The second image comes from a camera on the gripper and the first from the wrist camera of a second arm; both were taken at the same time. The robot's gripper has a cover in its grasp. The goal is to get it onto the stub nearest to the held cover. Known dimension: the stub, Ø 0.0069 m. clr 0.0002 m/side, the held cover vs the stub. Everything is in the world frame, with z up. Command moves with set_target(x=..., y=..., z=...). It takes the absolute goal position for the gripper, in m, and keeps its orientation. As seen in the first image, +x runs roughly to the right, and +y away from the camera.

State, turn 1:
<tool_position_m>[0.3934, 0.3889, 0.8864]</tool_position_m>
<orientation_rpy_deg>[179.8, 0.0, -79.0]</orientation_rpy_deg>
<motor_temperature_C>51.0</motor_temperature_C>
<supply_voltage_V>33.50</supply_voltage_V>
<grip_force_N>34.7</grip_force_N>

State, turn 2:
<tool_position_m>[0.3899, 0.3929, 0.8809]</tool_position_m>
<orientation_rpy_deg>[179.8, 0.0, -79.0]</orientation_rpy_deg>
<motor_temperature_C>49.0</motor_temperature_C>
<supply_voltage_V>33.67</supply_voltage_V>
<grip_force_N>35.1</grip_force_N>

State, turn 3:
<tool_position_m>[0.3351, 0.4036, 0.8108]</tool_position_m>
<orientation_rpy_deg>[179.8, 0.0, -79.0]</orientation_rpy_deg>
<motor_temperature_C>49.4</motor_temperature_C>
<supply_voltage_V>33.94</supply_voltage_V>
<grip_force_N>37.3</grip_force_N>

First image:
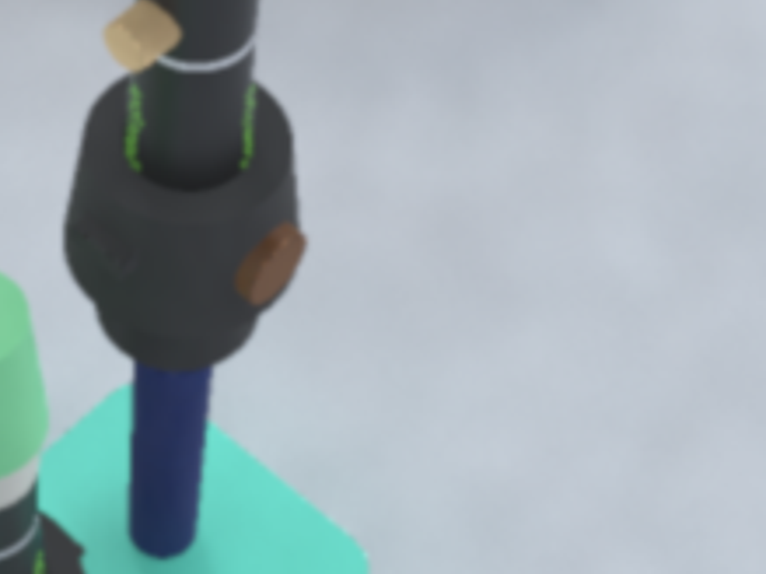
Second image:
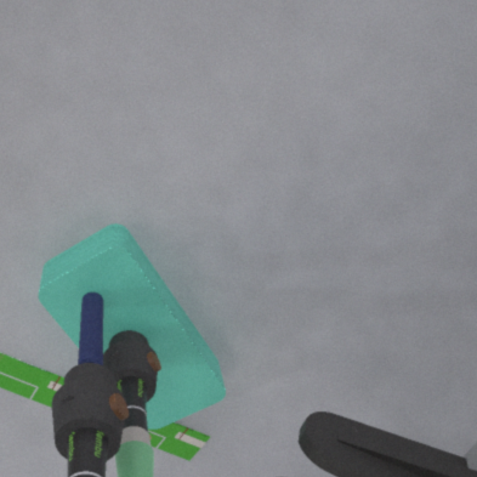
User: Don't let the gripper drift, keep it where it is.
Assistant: set_target(x=0.3351, y=0.4036, z=0.8108)
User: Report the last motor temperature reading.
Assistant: 49.4 C
